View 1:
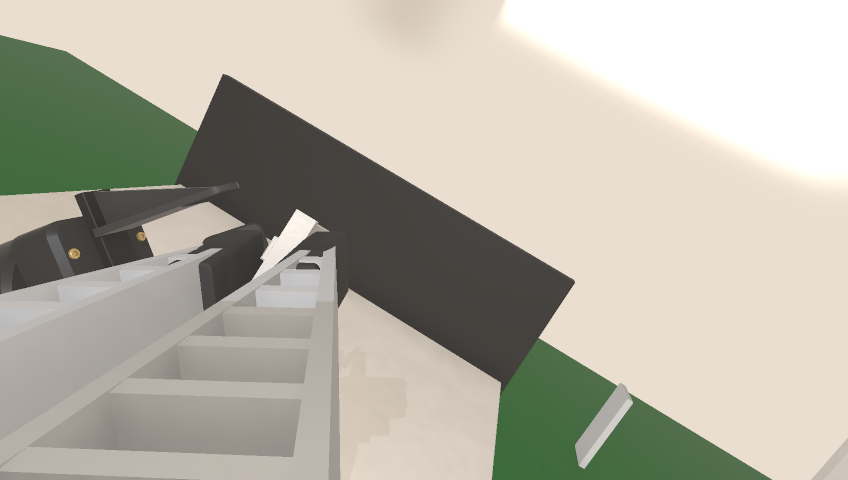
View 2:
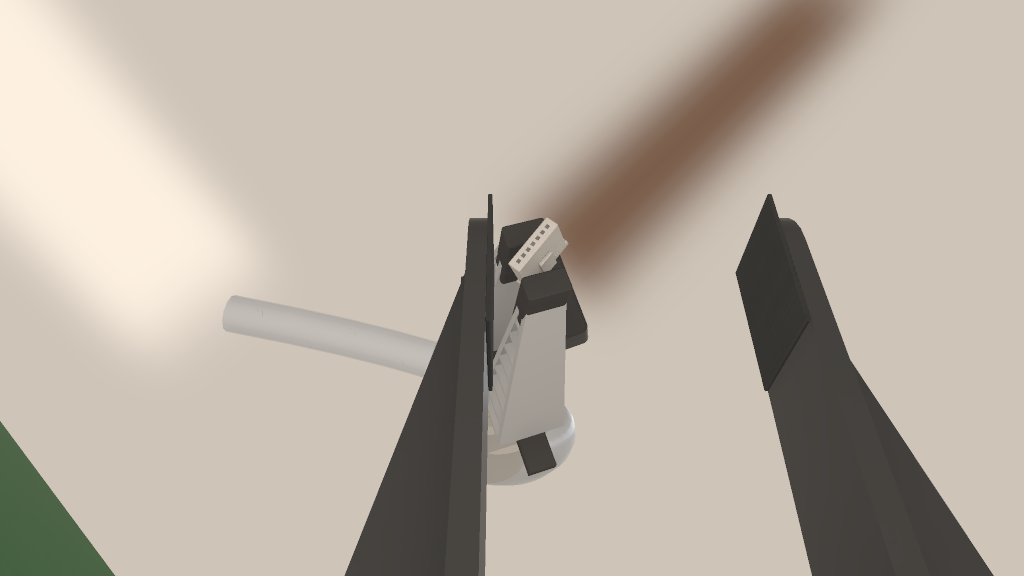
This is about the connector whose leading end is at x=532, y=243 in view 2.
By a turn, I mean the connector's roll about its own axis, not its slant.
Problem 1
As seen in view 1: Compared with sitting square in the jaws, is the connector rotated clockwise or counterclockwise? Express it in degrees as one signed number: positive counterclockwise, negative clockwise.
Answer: -30
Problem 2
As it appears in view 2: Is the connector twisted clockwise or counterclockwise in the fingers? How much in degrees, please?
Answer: 30 degrees counterclockwise
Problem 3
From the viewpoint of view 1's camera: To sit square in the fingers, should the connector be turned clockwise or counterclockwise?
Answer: Counterclockwise
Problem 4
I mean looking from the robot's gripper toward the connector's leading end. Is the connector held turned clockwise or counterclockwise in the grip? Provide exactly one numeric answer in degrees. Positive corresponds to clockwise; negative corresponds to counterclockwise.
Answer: +30
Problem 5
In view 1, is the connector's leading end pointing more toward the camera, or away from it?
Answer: Away
